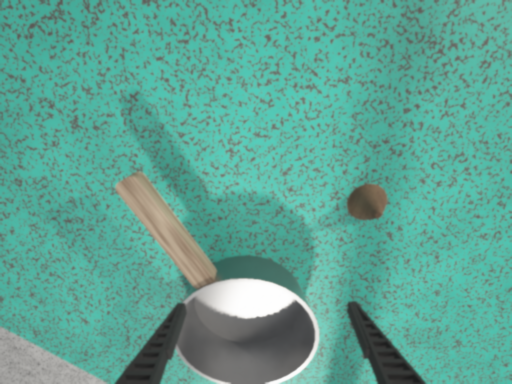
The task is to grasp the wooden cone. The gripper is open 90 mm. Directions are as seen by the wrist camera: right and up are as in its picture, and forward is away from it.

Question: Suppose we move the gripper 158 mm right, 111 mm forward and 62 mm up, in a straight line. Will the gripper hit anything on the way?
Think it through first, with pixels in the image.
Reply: Path of the gripper's tip: (266, 307) to (424, 194)
Height above the table: 134 mm to 5 mm
After 183 mm, a finger hits the wooden cone at (365, 206).
Answer: Yes

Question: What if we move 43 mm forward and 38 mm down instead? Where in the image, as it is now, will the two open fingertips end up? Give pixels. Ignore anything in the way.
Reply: (201, 334) and (326, 333)

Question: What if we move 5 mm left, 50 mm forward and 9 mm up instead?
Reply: (197, 267) and (317, 265)

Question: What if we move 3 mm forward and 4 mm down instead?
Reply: (187, 312) and (345, 311)

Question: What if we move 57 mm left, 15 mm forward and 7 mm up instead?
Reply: (101, 286) and (245, 284)
